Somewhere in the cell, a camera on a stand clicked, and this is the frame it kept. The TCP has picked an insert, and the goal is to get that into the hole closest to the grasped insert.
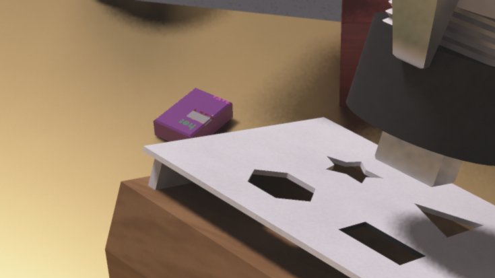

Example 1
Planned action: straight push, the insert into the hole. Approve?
Not yet. Swing the insert's rear end 3 deg nearer to the camera, pivoting on its tip. Move the insert 1.8 mm to the left and 9.8 mm nearer to the camera. Then guide it straight in.
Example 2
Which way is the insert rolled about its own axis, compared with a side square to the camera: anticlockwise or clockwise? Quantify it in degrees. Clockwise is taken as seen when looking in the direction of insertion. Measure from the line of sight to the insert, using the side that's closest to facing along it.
clockwise, 27 deg
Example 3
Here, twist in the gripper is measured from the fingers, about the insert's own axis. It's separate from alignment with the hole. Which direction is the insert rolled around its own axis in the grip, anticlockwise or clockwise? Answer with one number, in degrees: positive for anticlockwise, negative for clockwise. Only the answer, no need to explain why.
0
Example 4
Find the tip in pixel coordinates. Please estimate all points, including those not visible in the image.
[413, 171]
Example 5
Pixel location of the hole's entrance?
[381, 242]
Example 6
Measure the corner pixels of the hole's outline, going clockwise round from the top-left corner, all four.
[338, 229], [365, 221], [426, 256], [399, 265]
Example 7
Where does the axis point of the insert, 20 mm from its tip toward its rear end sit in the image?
[438, 99]
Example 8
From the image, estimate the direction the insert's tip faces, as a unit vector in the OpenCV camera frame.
[-0.26, 0.91, 0.32]
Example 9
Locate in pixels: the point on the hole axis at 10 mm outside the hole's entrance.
[393, 208]
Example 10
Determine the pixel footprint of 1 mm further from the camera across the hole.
1.5
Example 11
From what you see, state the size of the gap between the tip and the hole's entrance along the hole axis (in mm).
17.8 mm
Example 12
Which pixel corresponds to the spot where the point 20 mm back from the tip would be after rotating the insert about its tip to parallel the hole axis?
[437, 100]
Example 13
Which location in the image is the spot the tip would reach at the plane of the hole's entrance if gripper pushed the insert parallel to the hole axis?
[393, 231]
